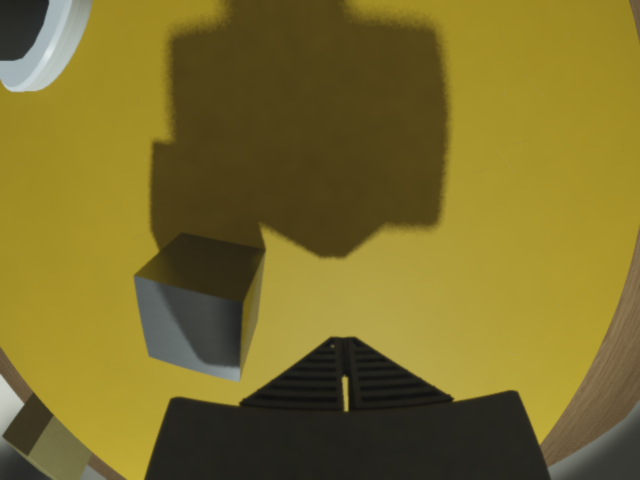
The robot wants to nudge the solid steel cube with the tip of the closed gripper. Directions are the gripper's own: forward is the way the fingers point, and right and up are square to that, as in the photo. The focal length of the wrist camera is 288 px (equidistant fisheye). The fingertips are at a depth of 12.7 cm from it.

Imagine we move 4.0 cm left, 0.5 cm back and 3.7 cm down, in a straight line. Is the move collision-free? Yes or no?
Yes

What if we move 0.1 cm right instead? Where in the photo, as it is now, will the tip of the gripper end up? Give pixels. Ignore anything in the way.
(344, 340)

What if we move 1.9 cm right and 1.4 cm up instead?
(387, 319)

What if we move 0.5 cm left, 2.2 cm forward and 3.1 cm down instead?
(328, 343)

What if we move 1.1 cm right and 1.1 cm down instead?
(363, 353)
